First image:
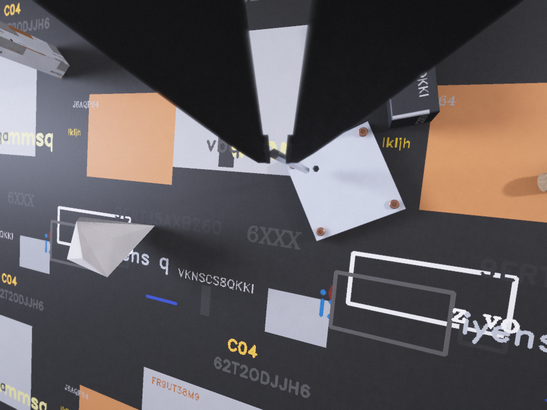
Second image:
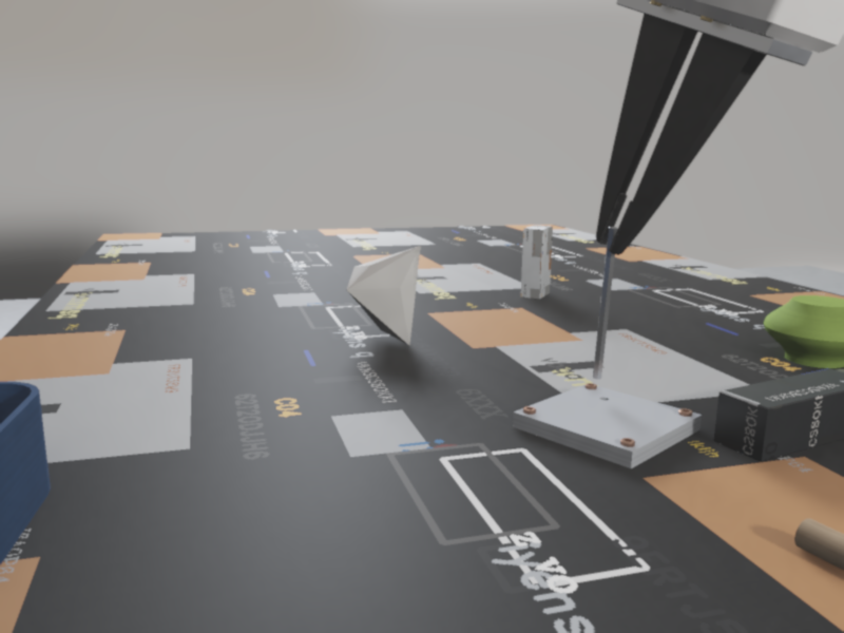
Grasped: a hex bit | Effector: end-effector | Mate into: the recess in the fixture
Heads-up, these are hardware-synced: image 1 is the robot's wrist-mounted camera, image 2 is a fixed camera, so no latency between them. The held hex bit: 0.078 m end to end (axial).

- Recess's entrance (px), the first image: (315, 168)
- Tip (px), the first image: (306, 170)
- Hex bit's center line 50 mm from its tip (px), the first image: (289, 161)
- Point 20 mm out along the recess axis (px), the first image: (310, 166)
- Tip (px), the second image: (596, 378)
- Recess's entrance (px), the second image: (604, 398)
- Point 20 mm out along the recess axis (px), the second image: (606, 361)
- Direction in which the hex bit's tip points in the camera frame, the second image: [-0.04, 0.96, 0.26]
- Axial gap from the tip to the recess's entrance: 9.9 mm
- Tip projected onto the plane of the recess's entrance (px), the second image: (595, 396)
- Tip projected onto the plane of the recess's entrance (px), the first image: (309, 171)

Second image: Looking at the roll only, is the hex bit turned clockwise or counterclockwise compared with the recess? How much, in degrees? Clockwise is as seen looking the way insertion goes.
Unclear from this view: probably between 36 degrees clockwise and 0 degrees. I'd look again from closer, or from another side.

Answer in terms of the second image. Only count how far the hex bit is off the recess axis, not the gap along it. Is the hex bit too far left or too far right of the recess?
left

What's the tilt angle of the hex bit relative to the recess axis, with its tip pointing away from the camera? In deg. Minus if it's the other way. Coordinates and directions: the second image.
+1

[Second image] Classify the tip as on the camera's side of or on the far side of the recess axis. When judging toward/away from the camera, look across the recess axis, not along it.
Far side

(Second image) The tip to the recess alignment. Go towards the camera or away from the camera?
Towards
